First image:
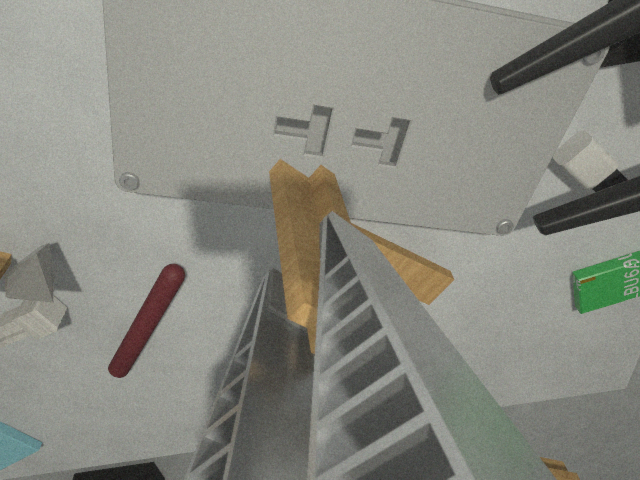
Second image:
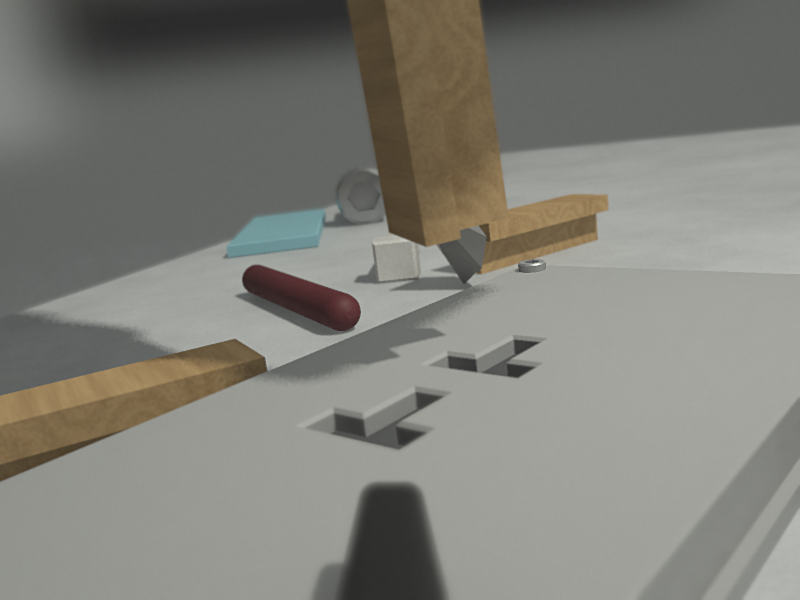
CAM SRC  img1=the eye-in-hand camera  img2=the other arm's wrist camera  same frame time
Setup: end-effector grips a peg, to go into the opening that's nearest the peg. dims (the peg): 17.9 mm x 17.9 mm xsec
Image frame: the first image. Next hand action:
Tilt the peg's tail end 4 degrees to the left, pivoting on its tip. Turn it 30 degrees anticlockwise, as seen from its tail end. Shift the peg 3.4 mm to the right and 7.2 mm toward the viewer. Then push it straight in.
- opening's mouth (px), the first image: (302, 130)
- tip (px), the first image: (296, 179)
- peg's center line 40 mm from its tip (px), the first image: (313, 259)
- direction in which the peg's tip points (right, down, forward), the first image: [-0.15, -0.61, 0.77]
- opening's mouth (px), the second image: (499, 352)
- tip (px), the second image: (454, 227)
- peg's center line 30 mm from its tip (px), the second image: (426, 45)
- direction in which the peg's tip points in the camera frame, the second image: [0.17, 0.95, 0.28]
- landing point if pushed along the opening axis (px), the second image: (467, 345)
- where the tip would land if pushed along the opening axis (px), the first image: (294, 149)
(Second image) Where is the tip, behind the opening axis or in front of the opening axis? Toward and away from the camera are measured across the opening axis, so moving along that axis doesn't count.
behind
